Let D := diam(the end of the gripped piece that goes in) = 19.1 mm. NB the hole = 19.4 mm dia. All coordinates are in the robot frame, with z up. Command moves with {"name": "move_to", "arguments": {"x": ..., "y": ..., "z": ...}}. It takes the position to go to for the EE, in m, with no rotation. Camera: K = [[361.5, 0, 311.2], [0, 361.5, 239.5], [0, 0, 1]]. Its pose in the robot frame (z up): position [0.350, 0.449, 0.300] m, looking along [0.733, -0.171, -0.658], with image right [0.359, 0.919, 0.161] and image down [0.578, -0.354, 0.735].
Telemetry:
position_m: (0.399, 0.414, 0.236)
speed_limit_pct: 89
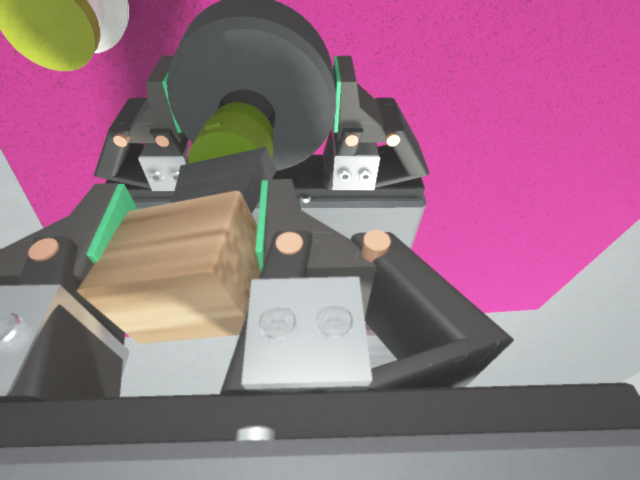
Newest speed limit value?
89%
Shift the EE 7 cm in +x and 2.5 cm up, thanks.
{"name": "move_to", "arguments": {"x": 0.469, "y": 0.414, "z": 0.261}}
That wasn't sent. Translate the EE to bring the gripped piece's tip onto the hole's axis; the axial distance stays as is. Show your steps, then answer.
Now at (0.399, 0.414, 0.236)
Move by (0.002, -0.001, 0.000)
x: 0.399 + 0.002 = 0.401
y: 0.414 - 0.001 = 0.413
z: 0.236 + 0.000 = 0.236
Answer: {"name": "move_to", "arguments": {"x": 0.401, "y": 0.413, "z": 0.236}}
